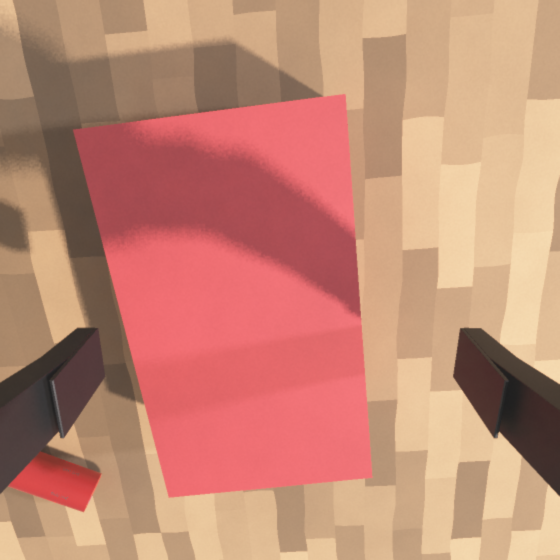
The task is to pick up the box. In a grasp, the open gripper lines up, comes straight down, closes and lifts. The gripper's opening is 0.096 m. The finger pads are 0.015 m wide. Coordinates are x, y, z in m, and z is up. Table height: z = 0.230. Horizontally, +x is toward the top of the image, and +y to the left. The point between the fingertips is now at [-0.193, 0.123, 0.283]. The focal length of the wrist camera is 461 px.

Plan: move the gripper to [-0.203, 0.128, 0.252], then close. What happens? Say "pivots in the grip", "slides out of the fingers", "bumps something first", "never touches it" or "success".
success

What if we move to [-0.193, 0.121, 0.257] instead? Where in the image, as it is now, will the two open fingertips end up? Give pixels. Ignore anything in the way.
[138, 313] and [433, 313]
